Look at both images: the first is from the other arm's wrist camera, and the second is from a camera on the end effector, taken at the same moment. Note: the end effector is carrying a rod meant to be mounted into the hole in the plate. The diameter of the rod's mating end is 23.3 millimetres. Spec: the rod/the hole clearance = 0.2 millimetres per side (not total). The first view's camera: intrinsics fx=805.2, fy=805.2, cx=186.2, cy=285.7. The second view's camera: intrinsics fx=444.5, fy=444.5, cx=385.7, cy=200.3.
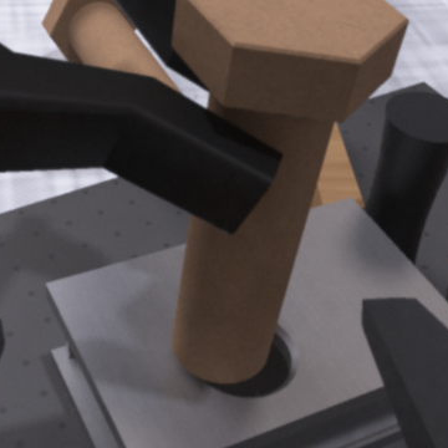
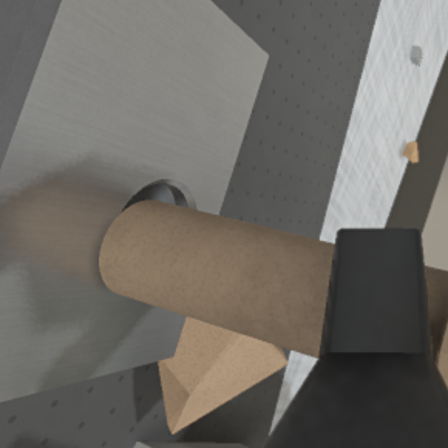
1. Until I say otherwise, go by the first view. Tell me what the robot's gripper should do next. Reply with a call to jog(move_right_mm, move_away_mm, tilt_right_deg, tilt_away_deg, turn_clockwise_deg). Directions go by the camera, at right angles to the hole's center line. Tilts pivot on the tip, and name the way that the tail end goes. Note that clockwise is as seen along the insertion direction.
jog(5.9, -0.6, -2, -2, 0)
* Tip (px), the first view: (220, 344)
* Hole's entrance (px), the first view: (243, 353)
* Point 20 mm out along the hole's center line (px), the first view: (255, 296)
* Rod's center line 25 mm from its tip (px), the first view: (236, 269)
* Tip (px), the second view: (143, 247)
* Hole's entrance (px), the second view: (159, 230)
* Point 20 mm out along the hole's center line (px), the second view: (225, 252)
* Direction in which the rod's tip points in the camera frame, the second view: [-0.94, -0.19, 0.27]
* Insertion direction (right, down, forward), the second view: [-0.93, -0.24, 0.27]
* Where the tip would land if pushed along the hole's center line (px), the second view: (141, 246)
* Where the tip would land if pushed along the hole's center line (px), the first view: (219, 346)
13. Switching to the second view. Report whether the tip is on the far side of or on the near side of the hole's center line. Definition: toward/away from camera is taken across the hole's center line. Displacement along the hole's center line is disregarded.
Near side
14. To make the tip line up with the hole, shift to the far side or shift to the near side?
Far side
